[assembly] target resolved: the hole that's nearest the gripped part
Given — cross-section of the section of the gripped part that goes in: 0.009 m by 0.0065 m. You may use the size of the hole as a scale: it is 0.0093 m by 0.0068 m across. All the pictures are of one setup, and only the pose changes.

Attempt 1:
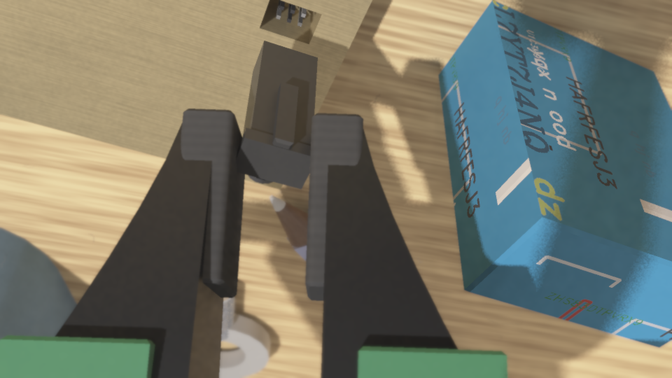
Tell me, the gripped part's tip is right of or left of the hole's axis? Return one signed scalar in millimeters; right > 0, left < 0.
0

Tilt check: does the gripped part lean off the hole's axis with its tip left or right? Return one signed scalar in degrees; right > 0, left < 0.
-0.4

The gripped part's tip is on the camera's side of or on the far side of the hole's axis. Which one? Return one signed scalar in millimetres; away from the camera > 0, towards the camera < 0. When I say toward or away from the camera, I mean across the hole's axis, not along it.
0

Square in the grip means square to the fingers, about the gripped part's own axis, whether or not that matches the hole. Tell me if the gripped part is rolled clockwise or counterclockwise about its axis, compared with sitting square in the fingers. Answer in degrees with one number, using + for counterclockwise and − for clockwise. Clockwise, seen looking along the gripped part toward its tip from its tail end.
-19.2

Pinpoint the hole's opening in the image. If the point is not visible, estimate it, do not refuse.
(290, 21)

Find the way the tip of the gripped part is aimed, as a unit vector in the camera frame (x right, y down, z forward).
[0.02, -0.74, 0.67]

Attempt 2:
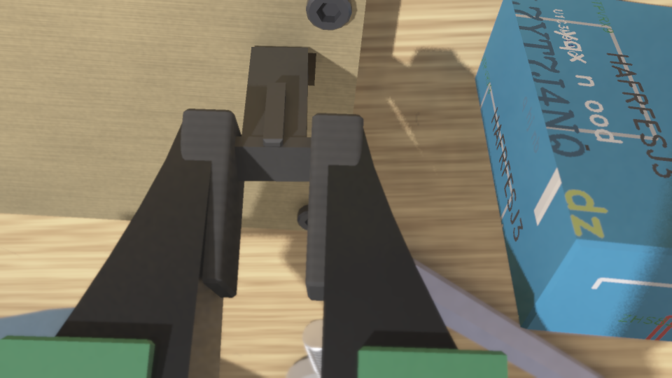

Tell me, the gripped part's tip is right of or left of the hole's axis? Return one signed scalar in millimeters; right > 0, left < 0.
-1

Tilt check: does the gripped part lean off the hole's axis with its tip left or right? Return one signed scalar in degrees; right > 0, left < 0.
-1.9

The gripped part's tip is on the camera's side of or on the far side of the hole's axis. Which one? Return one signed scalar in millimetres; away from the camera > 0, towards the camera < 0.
-1

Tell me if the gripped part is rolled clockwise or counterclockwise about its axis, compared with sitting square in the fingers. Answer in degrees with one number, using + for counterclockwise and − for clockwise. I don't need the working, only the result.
0.0

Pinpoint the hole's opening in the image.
(287, 68)

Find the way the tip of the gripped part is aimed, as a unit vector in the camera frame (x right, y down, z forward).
[-0.01, -0.75, 0.66]

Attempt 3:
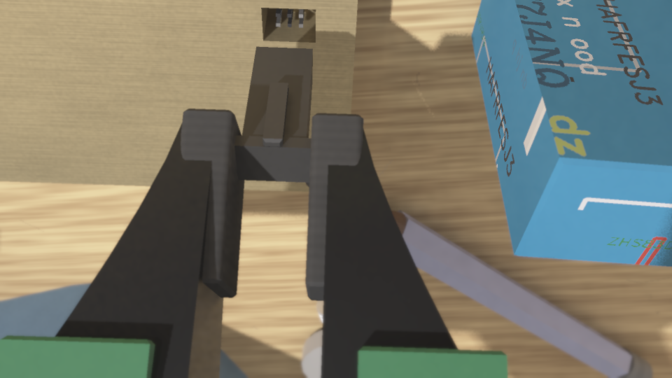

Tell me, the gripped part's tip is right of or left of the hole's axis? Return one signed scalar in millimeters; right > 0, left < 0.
0

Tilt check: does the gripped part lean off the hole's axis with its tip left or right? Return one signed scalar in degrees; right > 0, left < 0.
0.1

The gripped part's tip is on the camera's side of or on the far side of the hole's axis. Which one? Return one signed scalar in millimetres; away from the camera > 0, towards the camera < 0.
0

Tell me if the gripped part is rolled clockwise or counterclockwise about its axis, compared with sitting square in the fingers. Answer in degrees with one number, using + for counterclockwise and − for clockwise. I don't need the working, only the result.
0.0

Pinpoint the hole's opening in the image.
(288, 25)

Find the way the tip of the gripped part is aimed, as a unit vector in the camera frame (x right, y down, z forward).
[0.02, -0.75, 0.67]

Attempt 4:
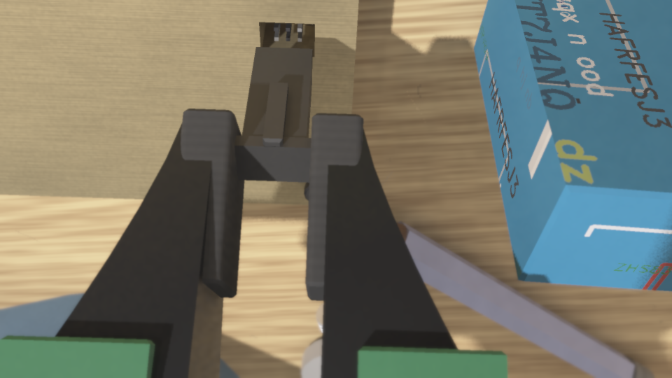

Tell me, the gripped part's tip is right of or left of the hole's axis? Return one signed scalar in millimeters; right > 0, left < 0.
0

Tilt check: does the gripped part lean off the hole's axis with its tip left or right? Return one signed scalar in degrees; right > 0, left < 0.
0.0

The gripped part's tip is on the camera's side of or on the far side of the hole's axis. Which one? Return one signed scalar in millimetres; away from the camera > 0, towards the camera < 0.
0

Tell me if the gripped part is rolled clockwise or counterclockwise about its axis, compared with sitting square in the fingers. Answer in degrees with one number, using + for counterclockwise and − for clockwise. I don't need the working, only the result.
0.0

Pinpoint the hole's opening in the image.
(287, 39)

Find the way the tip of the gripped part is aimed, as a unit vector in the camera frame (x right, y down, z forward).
[0.02, -0.74, 0.67]

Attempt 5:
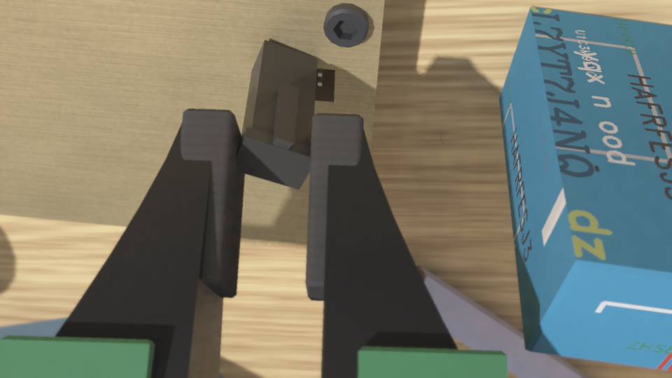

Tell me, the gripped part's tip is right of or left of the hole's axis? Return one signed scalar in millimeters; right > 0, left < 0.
-4

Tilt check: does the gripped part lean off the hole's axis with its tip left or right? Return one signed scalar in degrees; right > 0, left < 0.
-4.8

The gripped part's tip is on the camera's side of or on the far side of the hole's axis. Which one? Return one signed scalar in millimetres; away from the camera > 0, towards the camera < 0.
-4

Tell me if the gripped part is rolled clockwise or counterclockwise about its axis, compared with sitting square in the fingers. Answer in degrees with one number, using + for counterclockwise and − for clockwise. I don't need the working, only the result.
-21.5

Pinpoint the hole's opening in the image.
(307, 84)

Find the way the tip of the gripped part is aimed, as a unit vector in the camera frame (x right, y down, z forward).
[0.02, -0.74, 0.67]

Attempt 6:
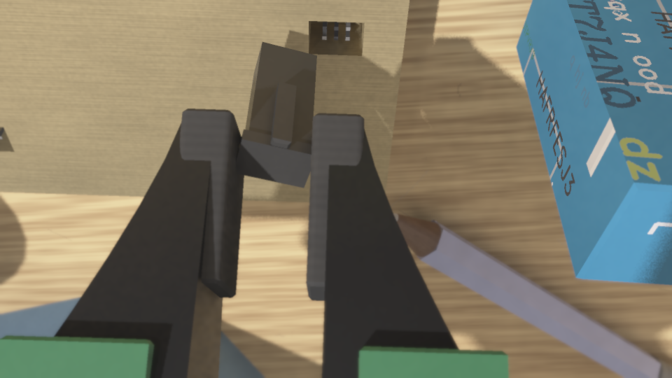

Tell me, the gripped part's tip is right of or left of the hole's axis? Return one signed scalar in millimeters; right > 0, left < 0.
-8

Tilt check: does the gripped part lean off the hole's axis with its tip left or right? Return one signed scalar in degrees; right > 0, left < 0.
0.0

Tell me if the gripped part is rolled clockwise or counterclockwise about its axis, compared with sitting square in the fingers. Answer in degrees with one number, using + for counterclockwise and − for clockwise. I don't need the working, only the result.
-14.9

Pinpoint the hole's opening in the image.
(336, 38)

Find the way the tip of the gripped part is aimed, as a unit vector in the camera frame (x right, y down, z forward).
[0.02, -0.74, 0.67]

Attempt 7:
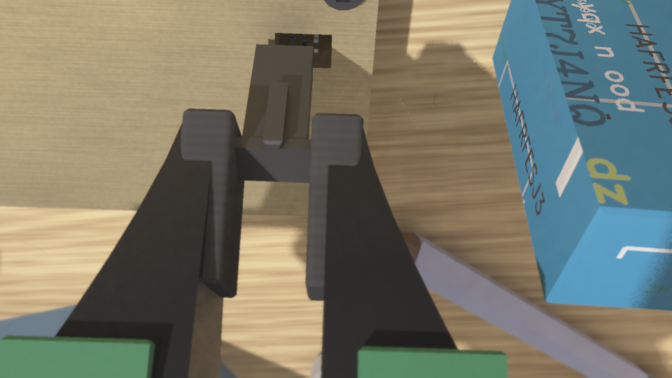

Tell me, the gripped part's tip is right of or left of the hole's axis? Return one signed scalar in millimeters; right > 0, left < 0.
-3

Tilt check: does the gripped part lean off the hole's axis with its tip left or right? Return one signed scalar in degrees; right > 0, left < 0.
0.1

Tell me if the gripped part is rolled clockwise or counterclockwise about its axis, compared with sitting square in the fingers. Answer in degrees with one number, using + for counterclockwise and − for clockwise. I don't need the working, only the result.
0.0

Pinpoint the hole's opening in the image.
(303, 50)

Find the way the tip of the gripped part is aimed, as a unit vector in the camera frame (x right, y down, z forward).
[0.02, -0.77, 0.64]

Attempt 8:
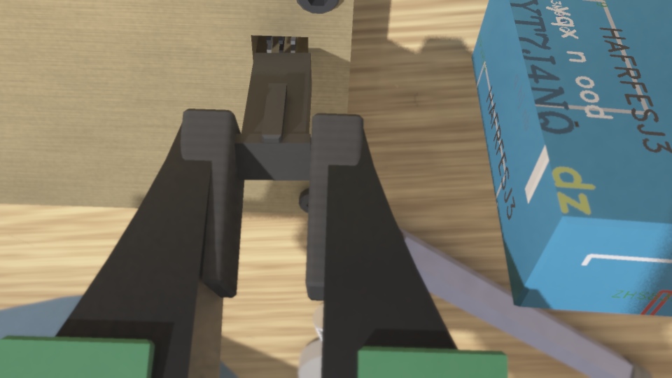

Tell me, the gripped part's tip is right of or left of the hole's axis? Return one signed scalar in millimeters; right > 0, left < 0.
1

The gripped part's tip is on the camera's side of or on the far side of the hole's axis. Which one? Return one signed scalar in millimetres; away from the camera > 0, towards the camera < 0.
1

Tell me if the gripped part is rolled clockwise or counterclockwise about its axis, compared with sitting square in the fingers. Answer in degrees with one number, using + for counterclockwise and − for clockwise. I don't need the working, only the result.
2.2

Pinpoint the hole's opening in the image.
(280, 52)

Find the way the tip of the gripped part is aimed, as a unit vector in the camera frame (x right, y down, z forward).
[0.01, -0.69, 0.72]
